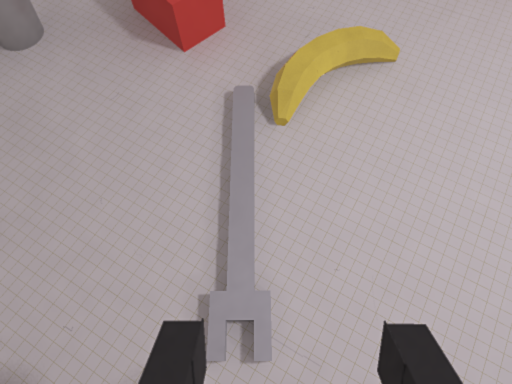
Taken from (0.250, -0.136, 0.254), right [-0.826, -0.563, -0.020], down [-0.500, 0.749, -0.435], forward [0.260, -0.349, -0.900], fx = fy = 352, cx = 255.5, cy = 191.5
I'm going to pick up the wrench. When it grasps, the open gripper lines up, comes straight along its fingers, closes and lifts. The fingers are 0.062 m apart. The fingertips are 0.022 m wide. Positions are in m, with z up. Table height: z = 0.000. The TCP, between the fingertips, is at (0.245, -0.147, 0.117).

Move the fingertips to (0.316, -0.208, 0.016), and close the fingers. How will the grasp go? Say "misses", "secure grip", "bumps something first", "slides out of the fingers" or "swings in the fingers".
secure grip

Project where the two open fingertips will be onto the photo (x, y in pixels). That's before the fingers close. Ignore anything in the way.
(200, 215) and (285, 215)

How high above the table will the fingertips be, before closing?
0.016 m

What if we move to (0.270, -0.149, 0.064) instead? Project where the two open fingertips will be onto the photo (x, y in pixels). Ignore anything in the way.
(185, 314) and (306, 315)

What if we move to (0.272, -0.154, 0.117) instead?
(162, 283) and (324, 285)

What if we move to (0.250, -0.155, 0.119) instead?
(207, 314) and (378, 316)

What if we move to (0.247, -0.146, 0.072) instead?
(214, 346) and (346, 348)

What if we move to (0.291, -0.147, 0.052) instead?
(157, 298) and (268, 299)
